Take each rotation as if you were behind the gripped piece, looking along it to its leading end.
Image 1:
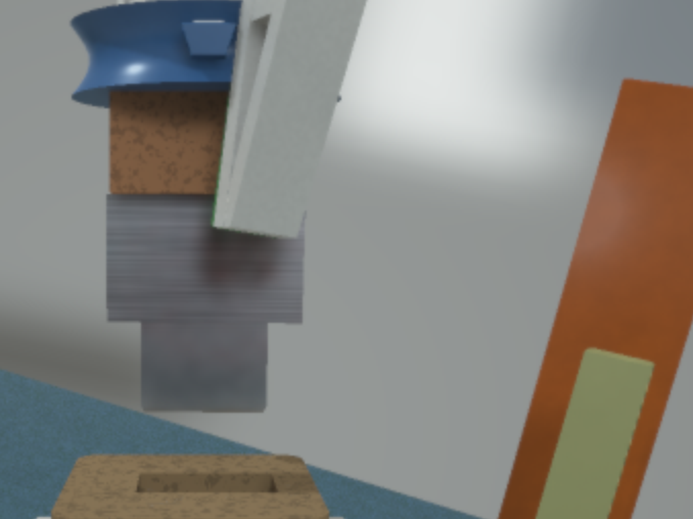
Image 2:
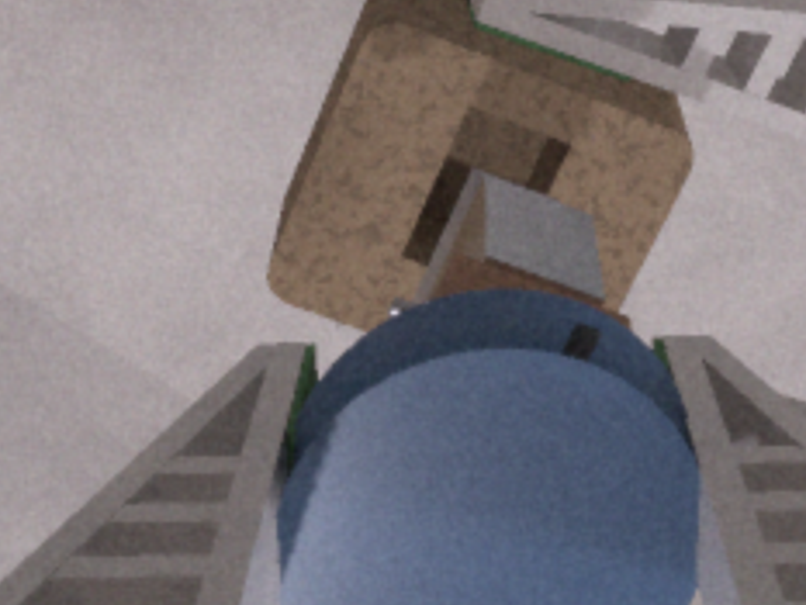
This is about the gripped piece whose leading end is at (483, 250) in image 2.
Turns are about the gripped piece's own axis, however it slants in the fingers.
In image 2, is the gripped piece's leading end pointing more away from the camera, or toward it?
Away
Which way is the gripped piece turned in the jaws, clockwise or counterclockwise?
Clockwise
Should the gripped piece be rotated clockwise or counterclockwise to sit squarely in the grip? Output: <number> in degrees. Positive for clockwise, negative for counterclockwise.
-24
